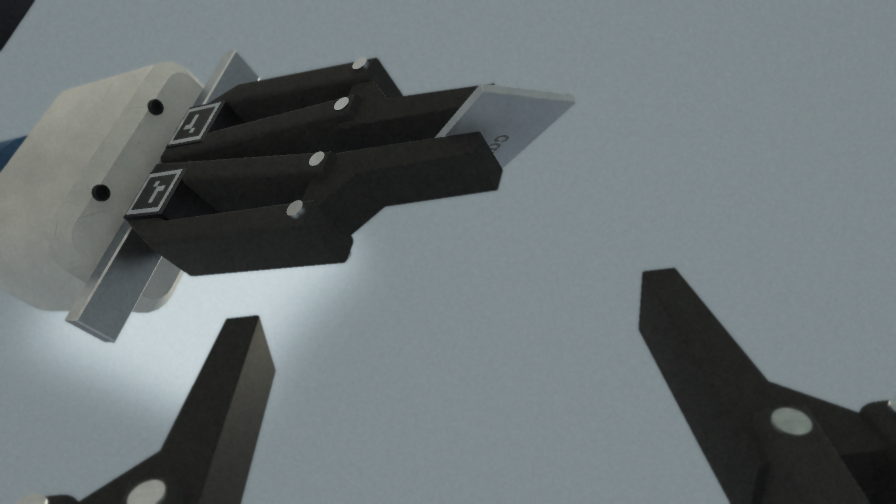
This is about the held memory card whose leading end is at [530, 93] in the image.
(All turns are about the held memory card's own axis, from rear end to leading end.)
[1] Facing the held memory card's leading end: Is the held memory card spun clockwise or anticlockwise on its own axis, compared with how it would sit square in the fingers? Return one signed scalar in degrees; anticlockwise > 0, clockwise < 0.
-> +28

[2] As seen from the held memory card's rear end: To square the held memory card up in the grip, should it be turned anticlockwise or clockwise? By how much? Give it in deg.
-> Anticlockwise, 28 deg

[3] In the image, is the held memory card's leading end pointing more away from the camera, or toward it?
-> Toward

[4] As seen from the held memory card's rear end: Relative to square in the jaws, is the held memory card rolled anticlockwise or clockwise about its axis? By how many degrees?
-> Clockwise, 28 deg

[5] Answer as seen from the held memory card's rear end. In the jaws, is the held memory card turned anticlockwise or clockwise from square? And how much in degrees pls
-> Clockwise, 28 deg
